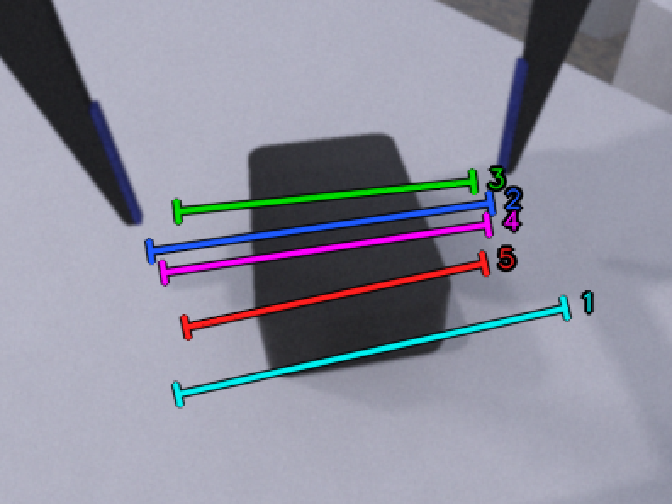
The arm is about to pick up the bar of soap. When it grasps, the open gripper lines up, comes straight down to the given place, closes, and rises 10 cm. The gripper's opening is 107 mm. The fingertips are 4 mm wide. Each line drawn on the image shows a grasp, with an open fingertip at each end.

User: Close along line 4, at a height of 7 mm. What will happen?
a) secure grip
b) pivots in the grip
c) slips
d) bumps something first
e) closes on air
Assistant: a
